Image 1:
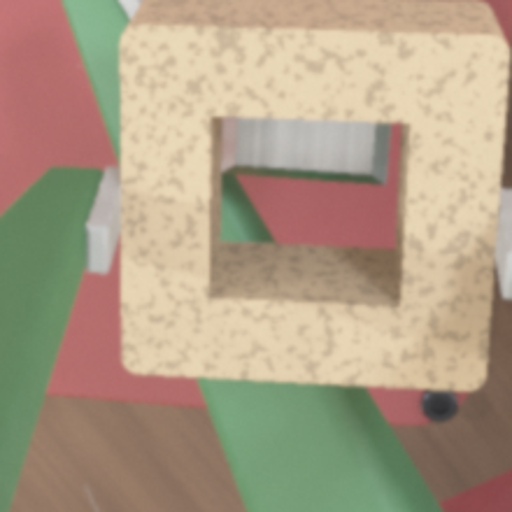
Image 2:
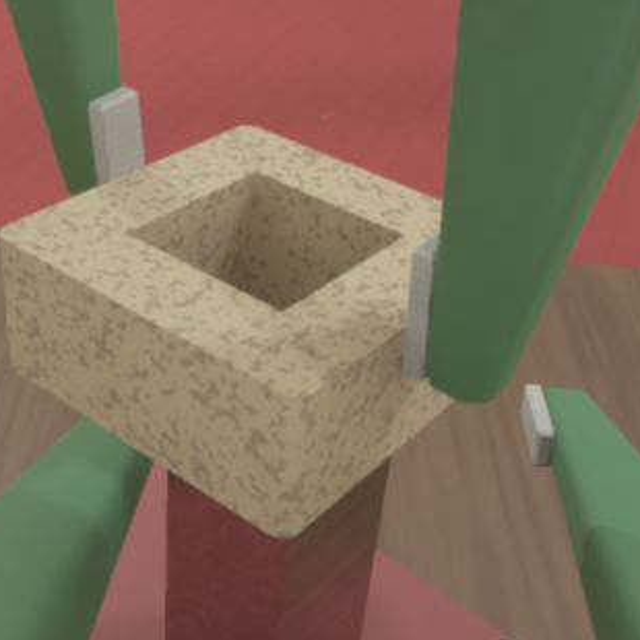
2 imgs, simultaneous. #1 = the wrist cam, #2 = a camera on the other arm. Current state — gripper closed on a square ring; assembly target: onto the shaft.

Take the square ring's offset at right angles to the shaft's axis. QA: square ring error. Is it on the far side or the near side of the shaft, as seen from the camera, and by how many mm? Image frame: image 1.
Far side, 6.6 mm
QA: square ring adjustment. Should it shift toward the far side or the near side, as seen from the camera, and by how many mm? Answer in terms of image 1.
Near side, 6.6 mm
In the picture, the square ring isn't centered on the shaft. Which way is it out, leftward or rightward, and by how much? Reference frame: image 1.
Rightward, 0.8 mm
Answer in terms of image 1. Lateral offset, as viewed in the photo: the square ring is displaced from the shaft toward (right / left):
Right
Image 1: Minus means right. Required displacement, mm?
0.8 mm
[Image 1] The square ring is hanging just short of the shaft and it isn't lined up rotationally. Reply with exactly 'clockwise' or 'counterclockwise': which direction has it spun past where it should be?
counterclockwise
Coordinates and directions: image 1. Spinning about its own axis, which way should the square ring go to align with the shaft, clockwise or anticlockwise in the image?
It should go clockwise.
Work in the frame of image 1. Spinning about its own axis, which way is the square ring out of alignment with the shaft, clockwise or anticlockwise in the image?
It's out anticlockwise.
